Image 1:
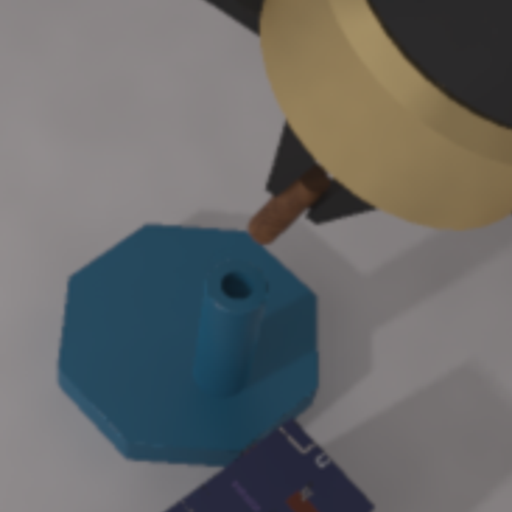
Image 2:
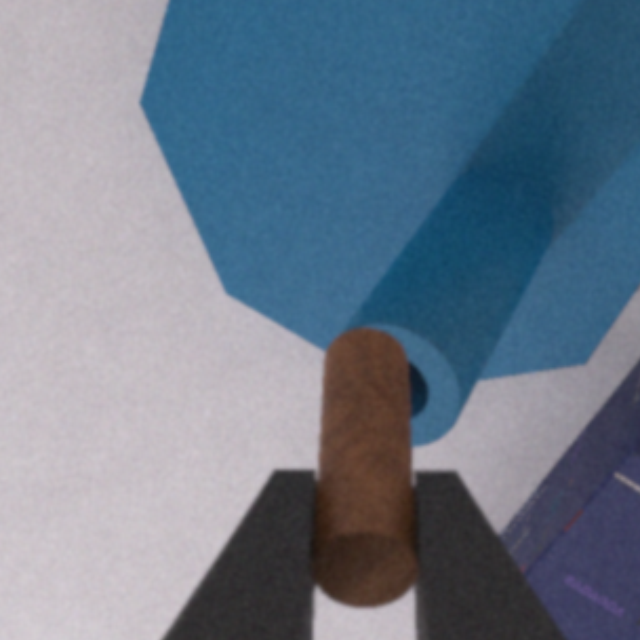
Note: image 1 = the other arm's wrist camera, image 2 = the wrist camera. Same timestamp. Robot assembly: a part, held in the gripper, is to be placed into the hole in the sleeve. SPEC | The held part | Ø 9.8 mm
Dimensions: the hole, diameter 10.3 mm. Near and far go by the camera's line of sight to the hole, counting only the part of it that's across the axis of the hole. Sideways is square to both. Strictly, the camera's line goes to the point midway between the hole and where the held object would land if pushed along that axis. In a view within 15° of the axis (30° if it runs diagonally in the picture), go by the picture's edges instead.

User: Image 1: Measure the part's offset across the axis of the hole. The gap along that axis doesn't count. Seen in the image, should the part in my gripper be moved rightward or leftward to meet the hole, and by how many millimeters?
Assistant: Leftward, 4.5 mm
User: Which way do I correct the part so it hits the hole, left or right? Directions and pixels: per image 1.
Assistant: left
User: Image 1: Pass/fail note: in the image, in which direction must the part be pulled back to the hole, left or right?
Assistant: Left
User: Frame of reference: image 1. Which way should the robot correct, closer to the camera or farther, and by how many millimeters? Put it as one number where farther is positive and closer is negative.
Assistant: -11.6 mm
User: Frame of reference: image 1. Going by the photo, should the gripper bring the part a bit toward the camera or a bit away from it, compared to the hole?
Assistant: A bit toward the camera, 11.6 mm.
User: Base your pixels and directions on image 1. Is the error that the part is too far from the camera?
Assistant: Yes
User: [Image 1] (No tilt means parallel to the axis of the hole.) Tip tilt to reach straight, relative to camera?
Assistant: 6.4° toward the camera.
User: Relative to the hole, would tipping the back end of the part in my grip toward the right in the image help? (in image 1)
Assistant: No
